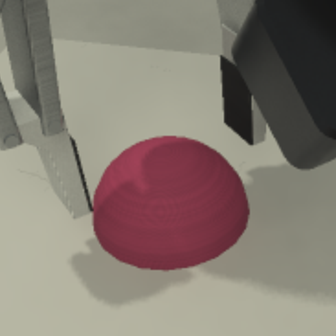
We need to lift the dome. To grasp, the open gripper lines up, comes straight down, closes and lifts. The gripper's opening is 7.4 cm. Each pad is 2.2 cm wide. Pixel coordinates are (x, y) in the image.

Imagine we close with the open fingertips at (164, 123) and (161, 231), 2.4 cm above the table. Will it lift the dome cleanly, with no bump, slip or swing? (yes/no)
no
